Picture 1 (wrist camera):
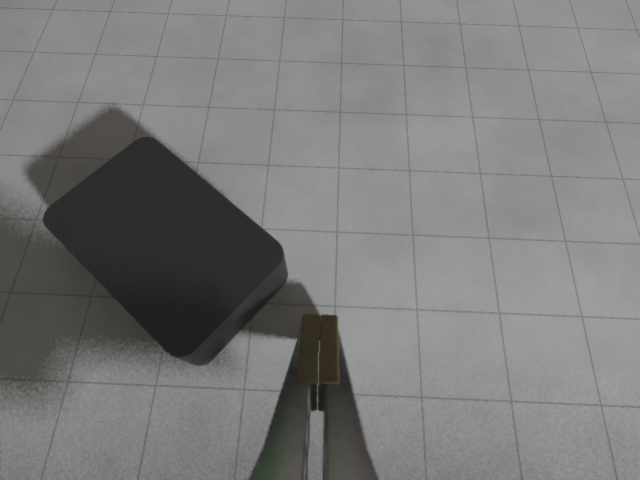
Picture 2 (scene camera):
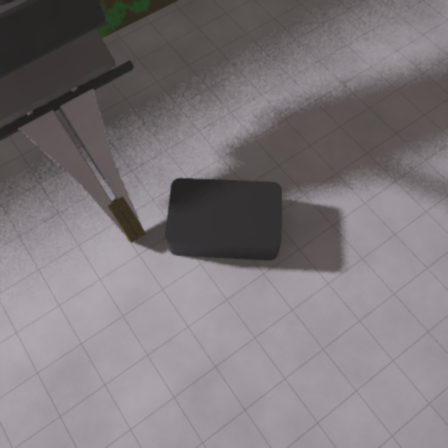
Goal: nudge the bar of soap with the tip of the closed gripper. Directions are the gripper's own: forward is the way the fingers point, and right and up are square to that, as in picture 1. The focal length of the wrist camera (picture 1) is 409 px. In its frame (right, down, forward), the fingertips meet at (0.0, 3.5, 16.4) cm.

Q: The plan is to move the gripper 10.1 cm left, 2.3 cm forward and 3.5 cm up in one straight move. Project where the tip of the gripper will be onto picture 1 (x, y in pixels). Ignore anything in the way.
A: (74, 216)

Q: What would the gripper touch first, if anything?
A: The bar of soap
